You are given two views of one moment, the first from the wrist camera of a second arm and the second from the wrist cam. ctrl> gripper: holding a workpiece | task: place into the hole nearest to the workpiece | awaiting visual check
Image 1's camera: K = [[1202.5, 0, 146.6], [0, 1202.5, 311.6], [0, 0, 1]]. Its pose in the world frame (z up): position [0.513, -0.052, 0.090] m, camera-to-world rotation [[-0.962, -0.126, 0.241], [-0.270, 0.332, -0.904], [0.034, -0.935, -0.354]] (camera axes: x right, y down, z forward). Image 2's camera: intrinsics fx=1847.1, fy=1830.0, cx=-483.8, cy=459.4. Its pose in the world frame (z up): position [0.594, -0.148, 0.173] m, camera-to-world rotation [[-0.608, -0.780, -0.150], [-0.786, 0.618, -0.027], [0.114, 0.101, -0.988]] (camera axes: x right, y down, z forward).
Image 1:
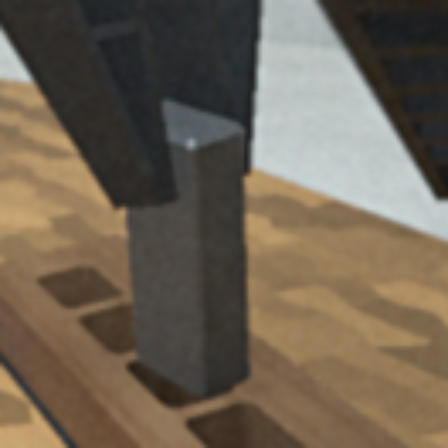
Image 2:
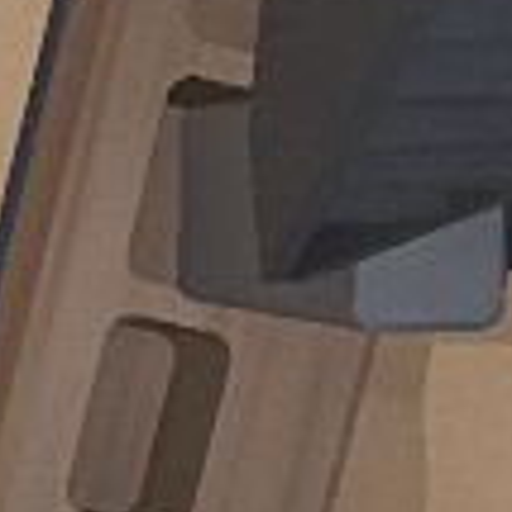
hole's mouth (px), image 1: (178, 376)
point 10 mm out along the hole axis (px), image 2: (250, 178)
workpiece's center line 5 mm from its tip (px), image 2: (253, 203)
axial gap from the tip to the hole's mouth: 0.0008 m
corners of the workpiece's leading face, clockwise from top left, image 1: (140, 362), (180, 343), (247, 379), (206, 400)
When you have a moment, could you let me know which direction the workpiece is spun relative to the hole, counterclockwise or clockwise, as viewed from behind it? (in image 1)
Counterclockwise
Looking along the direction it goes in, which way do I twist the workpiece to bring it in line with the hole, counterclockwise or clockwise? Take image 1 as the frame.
Twist it 15° clockwise.
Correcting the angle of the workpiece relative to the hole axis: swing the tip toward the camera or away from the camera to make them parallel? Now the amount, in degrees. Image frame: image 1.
toward, 4 degrees
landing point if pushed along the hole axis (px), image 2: (229, 203)
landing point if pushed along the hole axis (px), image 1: (193, 375)
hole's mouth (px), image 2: (209, 188)
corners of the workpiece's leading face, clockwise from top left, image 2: (186, 116), (282, 113), (278, 288), (183, 291)
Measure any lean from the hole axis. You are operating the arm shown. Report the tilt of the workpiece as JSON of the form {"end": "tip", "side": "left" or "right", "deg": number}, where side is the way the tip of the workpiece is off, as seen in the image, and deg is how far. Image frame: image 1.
{"end": "tip", "side": "left", "deg": 2}
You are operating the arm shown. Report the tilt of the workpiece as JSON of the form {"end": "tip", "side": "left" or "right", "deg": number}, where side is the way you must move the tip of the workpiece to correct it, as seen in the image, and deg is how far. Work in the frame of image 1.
{"end": "tip", "side": "right", "deg": 2}
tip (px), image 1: (192, 371)
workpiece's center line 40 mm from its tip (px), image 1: (179, 120)
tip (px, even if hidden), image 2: (232, 203)
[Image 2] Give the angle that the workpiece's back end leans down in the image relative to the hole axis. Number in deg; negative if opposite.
4
